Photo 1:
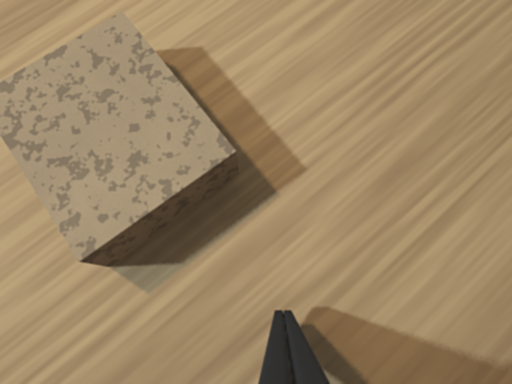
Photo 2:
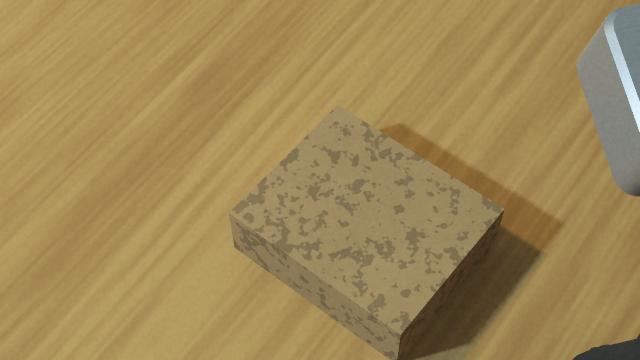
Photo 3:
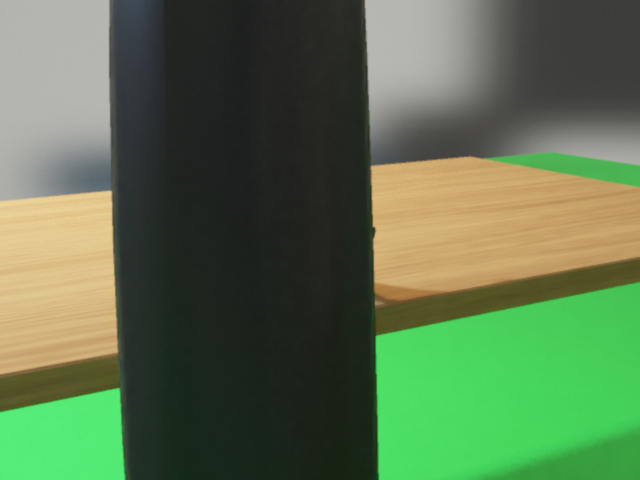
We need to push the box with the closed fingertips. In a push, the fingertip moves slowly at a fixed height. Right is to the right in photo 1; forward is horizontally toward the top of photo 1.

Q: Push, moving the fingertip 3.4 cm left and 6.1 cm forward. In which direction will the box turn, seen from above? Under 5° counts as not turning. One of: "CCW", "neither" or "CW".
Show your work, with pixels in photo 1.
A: The push goes from [282, 328] to [194, 165].
In photo 1, it goes mostly up.
The center of mass is at [115, 137]. Projected to the push's height, it's at [119, 141].
The push's line passes right of the center of mass.
Pushing up, right of the center of mass, turns it counterclockwise.
Answer: CCW

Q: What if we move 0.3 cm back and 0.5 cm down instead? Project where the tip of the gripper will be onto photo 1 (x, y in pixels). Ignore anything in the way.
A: [281, 336]
